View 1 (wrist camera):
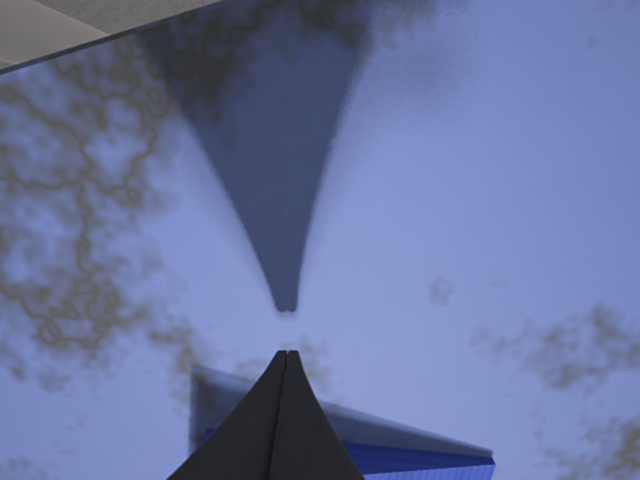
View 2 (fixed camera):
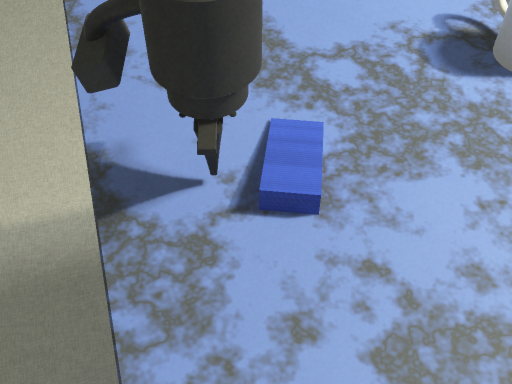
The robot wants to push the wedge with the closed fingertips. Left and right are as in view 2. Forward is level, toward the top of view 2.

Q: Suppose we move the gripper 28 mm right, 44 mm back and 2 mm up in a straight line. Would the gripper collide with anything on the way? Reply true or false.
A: false
